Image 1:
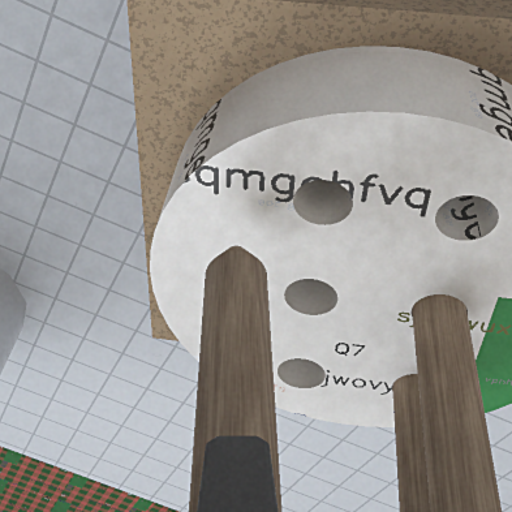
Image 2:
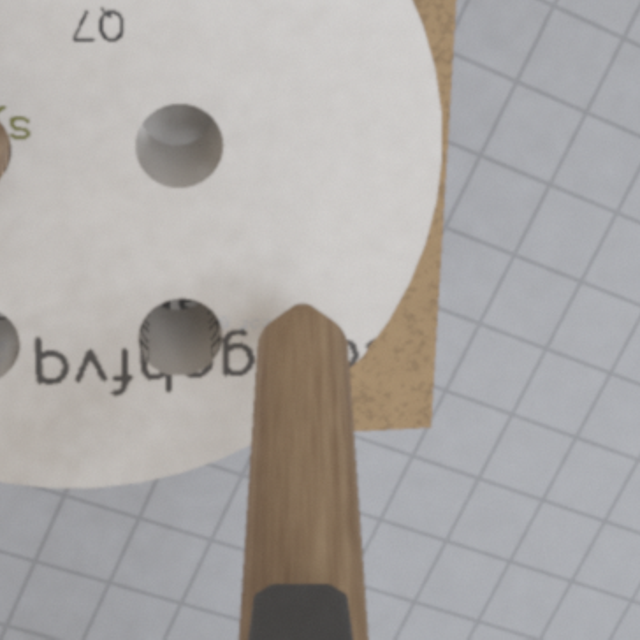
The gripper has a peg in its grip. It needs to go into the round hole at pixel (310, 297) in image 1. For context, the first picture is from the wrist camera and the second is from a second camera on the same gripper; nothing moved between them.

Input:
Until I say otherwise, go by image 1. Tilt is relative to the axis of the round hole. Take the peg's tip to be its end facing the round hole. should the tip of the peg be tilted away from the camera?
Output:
no
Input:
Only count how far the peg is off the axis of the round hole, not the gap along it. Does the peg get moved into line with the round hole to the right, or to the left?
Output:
right
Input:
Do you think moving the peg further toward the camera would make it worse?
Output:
Yes
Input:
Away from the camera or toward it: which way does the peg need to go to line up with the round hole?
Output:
away
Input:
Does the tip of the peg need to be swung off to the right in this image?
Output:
Yes.
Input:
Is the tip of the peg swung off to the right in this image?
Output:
No.
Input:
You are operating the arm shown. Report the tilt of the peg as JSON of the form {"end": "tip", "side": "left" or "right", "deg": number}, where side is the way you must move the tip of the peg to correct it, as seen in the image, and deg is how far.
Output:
{"end": "tip", "side": "right", "deg": 7}
